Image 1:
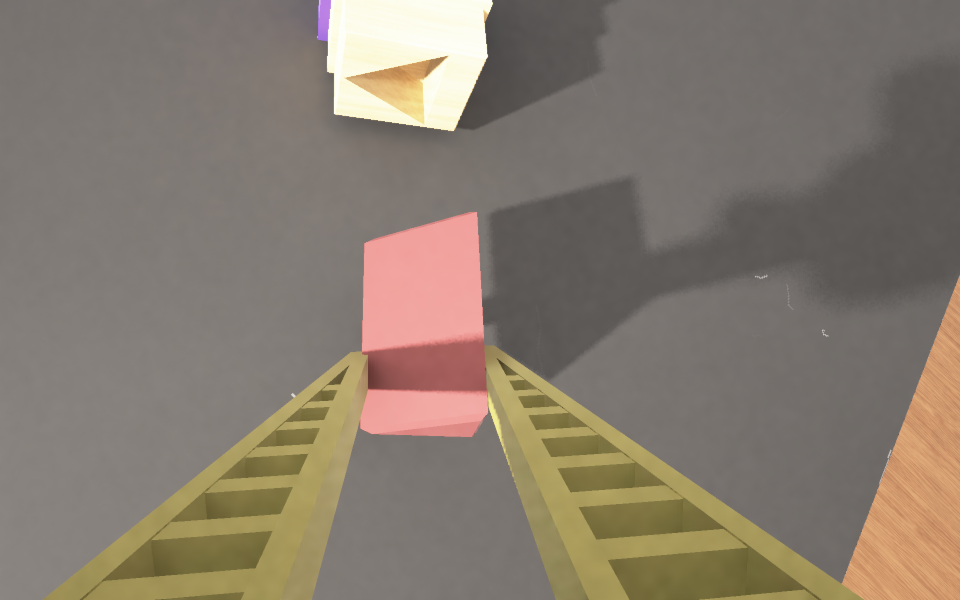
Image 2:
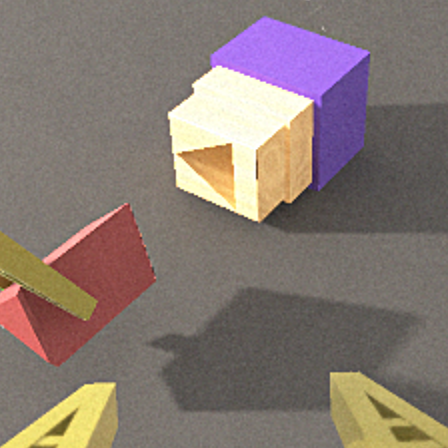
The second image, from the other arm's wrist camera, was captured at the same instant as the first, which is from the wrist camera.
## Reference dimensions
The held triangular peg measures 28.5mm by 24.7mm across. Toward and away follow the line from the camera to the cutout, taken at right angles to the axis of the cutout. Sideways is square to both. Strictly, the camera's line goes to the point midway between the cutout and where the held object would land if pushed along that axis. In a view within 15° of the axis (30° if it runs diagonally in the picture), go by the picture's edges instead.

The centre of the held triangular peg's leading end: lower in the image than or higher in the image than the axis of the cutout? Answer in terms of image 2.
Higher

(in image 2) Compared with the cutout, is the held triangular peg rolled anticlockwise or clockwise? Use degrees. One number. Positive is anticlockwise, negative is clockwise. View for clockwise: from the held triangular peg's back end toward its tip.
13

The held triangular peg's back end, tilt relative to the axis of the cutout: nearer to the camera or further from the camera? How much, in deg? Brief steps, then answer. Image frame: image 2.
If it were straight, the held triangular peg would be seen about 59° from end-on
It's seen about 60° from end-on
Its back end leans 60 - 59 = 1° further from the camera, so its tip points nearer to the camera
So: 1 degree further

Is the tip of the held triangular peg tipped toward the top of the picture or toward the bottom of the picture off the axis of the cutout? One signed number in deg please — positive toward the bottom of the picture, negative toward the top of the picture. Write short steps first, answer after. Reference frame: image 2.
Tip at (125, 235)
30 mm back along its center line: (53, 293)
If it were straight, that would be at (55, 294)
The difference has a component of 2.2 px toward the top of the picture
At about 3.63 px/mm, that's 2.2 / 3.63 = 0.6 mm
Its back end leans asin(0.6 / 30) = 1° that way, so its tip points toward the bottom of the picture
So: 1

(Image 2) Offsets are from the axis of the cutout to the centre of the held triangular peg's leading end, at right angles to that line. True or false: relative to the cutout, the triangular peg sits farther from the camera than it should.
False

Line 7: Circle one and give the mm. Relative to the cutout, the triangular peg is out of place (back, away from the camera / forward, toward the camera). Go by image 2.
Forward, toward the camera, 9.1 mm

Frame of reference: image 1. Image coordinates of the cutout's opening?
(406, 88)

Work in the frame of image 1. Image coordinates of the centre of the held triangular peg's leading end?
(436, 238)

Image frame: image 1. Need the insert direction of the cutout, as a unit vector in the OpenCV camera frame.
[-0.07, -0.94, 0.34]

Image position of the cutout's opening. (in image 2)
(214, 169)

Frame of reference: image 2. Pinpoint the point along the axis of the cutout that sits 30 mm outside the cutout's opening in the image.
(158, 217)

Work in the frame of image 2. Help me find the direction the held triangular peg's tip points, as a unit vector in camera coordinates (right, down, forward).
[0.55, -0.59, 0.59]

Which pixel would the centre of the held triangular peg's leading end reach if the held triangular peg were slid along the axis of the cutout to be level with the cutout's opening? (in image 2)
(222, 152)

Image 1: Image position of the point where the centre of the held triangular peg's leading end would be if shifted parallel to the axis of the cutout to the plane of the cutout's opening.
(428, 68)
